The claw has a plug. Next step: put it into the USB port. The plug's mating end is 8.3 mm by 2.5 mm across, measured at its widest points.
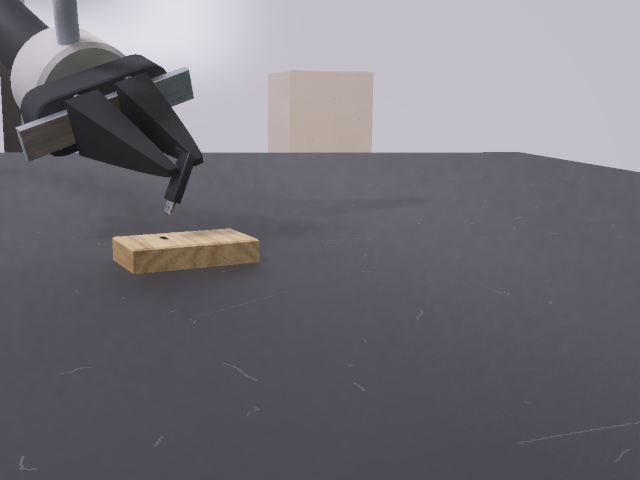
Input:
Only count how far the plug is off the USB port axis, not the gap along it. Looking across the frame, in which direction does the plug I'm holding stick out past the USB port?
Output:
To the right.

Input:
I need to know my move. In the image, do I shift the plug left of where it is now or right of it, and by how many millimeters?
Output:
Left of it, 2 mm

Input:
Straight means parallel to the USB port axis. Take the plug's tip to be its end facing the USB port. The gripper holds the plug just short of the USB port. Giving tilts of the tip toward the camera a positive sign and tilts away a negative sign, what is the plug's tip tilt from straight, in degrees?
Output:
+6°

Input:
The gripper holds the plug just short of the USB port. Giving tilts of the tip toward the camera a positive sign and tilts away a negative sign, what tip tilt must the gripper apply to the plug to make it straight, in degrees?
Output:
-6°

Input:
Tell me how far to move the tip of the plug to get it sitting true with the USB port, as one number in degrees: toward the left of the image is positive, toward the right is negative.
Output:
-20°

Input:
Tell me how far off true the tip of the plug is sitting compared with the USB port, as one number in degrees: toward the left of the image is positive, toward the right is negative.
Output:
20°

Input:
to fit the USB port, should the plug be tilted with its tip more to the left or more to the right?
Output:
right
